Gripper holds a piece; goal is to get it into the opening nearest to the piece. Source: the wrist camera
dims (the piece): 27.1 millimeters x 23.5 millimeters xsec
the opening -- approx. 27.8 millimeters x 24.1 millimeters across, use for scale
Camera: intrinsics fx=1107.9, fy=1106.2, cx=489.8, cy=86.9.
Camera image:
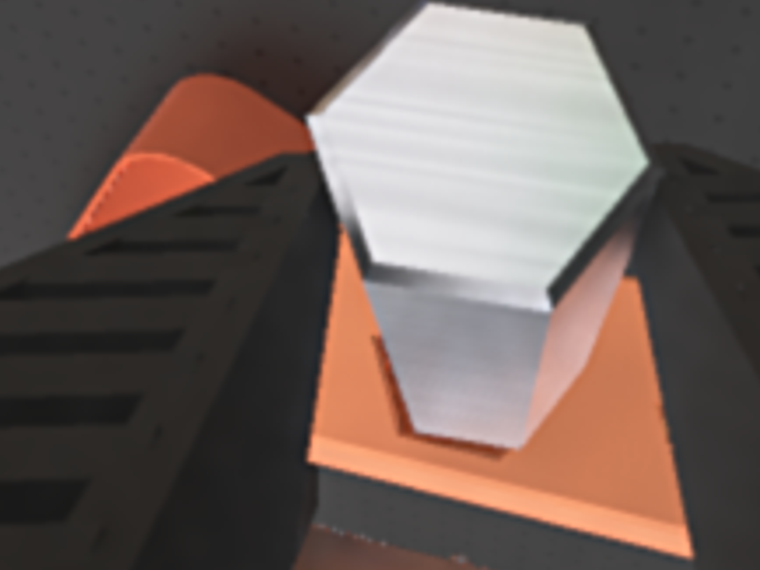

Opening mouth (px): [469, 358]
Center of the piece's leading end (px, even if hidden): [482, 351]
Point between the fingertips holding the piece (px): [483, 188]
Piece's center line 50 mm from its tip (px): [483, 234]
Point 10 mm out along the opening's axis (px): [468, 343]
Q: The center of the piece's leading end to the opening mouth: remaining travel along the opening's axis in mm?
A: Hard to tell when looking along the axis: probably 2 to 19 mm. A look from the side would settle it.
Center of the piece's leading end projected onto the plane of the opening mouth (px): [482, 371]
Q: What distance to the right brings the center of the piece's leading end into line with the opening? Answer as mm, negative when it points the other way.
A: -2
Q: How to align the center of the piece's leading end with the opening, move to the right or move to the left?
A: Left
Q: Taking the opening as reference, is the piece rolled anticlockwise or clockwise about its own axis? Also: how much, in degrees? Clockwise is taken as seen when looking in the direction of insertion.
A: Anticlockwise, 4.1°
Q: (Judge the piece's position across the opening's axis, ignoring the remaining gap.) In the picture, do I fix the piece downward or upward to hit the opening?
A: Fix it upward in the picture.
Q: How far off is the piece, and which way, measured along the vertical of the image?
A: 2 mm toward the bottom
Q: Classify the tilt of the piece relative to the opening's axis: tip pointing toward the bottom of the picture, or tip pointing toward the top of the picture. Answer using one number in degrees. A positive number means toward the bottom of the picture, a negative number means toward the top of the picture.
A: 0.2
